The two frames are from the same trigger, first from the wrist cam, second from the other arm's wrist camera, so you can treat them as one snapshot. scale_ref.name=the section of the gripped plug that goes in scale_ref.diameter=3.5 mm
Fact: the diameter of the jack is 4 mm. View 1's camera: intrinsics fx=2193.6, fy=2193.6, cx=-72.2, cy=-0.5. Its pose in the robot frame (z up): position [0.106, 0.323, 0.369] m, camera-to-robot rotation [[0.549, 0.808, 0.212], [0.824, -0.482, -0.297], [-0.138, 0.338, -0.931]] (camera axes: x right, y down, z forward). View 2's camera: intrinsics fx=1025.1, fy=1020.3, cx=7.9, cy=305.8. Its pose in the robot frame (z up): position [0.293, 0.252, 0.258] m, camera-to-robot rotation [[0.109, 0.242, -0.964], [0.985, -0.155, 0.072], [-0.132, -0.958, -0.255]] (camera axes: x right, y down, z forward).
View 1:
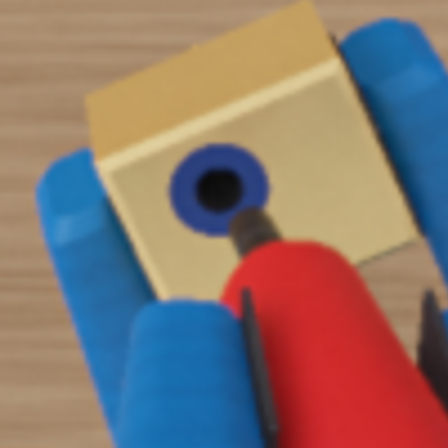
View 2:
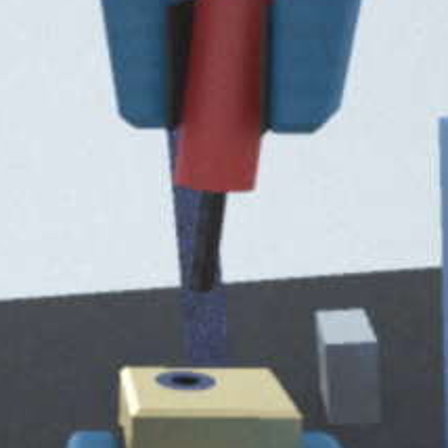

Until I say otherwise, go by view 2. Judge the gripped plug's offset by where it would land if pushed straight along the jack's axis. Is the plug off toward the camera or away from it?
away
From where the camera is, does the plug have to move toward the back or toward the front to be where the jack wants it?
front
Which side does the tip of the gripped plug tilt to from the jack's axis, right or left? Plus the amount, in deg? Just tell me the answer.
4 degrees left
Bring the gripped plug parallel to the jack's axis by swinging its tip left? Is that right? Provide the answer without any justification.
No
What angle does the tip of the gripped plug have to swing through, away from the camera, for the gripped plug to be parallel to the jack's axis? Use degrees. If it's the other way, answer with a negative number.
-2
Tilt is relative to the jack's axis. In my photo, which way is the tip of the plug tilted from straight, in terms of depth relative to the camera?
Away from the camera
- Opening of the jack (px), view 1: [219, 190]
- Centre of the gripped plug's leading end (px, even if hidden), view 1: [249, 226]
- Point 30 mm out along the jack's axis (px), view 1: [268, 361]
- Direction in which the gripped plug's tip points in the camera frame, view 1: [-0.06, -0.29, 0.95]
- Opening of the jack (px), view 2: [185, 380]
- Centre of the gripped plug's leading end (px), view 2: [200, 290]
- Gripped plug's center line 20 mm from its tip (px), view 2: [220, 137]
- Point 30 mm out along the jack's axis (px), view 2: [196, 153]
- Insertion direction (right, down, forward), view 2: [0.00, 0.96, 0.26]
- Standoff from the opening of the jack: 12.0 mm
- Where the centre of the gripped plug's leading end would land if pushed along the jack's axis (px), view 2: [196, 377]
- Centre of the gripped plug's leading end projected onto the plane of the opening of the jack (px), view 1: [231, 166]
